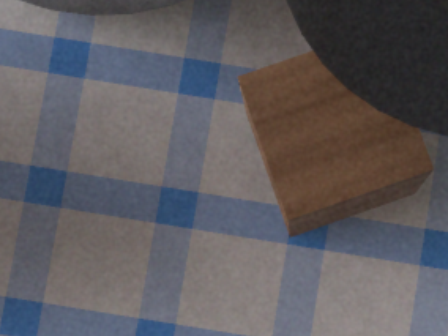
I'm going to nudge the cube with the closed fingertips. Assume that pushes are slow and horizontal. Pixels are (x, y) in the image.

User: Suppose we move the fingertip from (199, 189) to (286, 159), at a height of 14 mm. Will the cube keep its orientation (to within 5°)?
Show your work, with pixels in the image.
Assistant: In the image, it goes mostly right.
The center of mass is at (332, 139).
The push's line passes through the center of mass.
Pushing right, through the center of mass, slides it with almost no turn.
Answer: Yes
